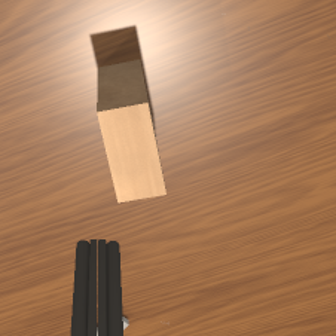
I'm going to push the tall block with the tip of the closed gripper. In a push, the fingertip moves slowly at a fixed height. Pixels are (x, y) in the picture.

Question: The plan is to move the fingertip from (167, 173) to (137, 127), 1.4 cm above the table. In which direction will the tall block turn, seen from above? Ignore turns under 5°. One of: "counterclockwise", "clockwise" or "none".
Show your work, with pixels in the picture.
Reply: In the picture, it goes mostly up.
The center of mass is at (129, 126). Projected to the push's height, it's at (128, 113).
The push's line passes through the center of mass.
Pushing up, through the center of mass, slides it with almost no turn.
Answer: none
